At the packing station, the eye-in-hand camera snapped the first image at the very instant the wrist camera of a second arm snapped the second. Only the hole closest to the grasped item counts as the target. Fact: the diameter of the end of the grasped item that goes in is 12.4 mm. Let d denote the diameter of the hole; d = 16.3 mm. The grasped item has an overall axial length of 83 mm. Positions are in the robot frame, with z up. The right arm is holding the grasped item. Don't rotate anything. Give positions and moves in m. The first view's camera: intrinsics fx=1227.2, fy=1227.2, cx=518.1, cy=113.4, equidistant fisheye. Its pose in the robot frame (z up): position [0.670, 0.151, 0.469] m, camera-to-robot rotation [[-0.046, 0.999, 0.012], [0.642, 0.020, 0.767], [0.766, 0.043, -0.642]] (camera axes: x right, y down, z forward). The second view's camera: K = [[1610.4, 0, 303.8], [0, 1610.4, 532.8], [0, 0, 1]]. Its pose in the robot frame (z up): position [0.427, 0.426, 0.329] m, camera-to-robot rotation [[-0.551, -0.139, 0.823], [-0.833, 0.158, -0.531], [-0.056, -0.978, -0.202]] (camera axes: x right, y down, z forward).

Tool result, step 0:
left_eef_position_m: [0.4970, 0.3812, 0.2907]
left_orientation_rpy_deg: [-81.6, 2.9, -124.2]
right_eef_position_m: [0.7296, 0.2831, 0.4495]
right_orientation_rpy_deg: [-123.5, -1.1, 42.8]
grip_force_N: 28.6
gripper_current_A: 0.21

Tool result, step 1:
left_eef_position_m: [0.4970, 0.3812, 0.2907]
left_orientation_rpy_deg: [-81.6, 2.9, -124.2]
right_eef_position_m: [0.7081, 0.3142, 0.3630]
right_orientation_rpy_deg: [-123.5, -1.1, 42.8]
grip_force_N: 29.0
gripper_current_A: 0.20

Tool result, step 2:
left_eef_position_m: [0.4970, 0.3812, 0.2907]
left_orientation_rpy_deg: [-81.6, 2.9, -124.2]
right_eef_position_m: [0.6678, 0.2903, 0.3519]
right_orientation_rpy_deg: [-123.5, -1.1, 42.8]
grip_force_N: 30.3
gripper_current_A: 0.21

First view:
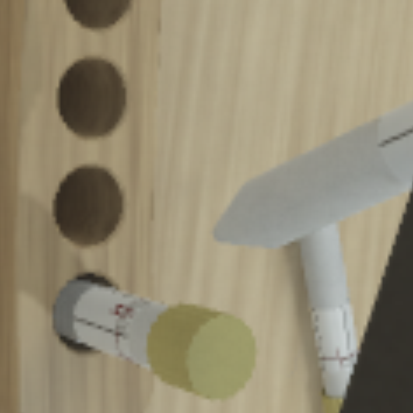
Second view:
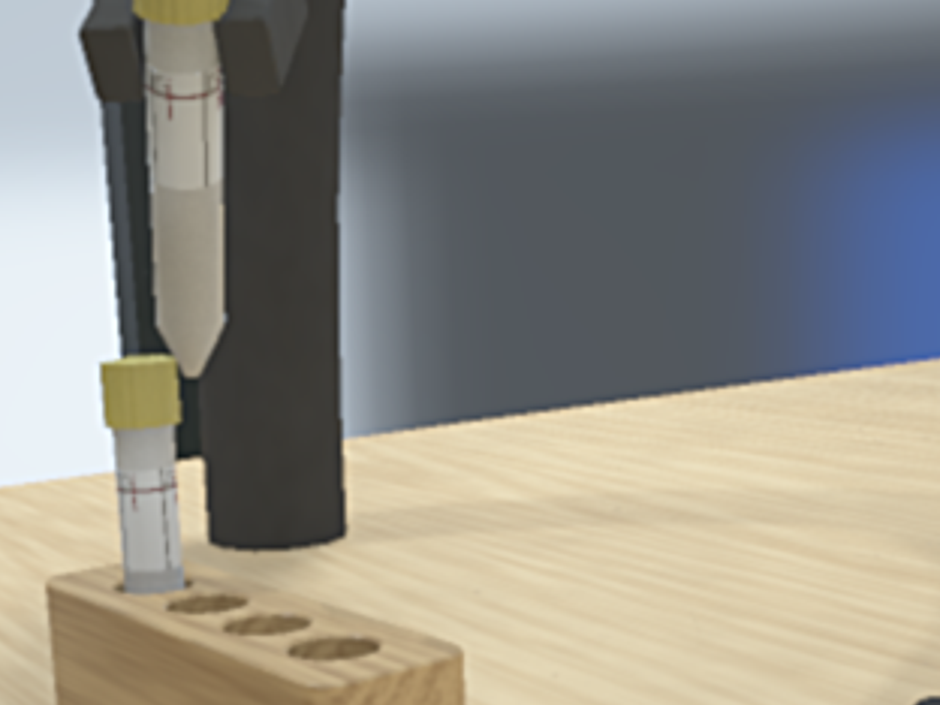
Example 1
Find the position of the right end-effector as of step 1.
[0.7081, 0.3142, 0.3630]
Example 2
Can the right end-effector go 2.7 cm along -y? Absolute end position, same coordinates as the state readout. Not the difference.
[0.6678, 0.2633, 0.3519]
